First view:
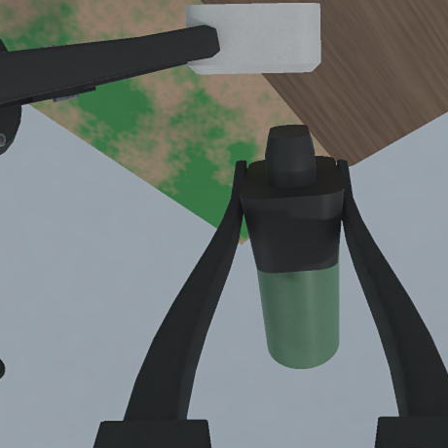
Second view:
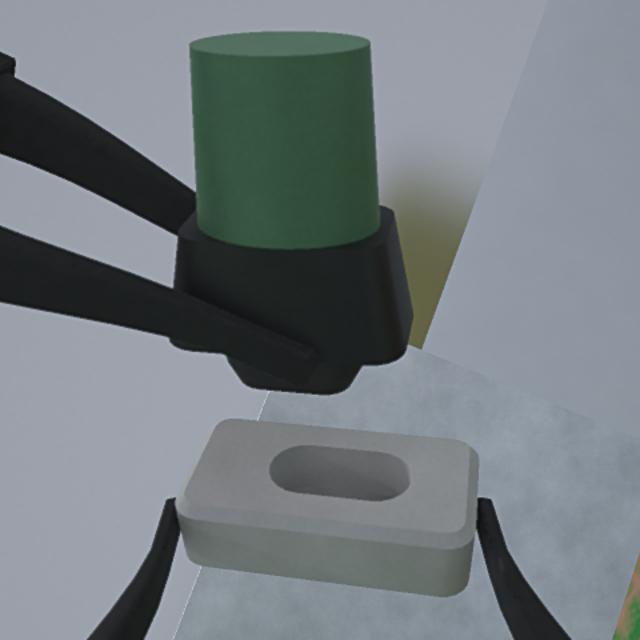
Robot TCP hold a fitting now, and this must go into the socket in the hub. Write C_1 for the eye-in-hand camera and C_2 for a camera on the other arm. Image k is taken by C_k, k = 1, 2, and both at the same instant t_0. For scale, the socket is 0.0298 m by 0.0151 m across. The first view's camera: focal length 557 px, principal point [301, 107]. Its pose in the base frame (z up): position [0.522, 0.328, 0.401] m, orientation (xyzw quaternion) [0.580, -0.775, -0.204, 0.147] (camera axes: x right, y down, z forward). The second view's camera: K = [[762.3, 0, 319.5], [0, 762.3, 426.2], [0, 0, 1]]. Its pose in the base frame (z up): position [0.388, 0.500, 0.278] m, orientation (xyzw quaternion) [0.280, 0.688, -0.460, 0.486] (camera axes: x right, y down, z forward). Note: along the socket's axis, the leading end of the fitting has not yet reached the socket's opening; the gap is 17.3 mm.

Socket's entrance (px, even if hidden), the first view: [260, 67]
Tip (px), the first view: [288, 130]
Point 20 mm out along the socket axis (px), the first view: [262, 135]
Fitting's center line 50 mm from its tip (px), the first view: [300, 301]
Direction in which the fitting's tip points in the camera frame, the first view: [-0.07, -0.99, -0.12]
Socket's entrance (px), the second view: [339, 471]
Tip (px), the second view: [296, 377]
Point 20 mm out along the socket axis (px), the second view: [337, 394]
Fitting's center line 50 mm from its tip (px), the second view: [283, 121]
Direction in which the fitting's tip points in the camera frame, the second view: [0.02, 0.81, 0.59]
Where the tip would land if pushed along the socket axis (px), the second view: [300, 442]
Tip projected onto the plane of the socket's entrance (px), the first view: [287, 68]
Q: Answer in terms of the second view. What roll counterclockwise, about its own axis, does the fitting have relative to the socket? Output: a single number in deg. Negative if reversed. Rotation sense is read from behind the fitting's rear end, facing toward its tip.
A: 0
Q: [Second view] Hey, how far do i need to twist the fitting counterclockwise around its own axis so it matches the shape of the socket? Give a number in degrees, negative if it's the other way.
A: 0
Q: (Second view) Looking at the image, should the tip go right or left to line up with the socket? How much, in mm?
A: Right, 8 mm
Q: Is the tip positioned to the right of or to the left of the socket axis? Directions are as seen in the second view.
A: Left
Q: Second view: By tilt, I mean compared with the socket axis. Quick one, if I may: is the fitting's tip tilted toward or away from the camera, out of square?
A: Toward
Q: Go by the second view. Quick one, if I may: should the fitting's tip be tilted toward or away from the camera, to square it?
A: Away
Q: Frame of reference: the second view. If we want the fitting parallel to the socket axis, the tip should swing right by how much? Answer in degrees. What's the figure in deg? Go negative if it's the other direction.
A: 1
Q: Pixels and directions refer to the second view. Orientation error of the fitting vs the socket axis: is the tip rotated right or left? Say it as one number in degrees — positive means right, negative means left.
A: -1
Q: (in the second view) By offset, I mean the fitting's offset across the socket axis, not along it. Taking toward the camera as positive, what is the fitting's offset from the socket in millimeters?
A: -10 mm
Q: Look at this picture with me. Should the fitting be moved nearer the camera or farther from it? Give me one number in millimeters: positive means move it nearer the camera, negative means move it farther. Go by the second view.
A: +10 mm
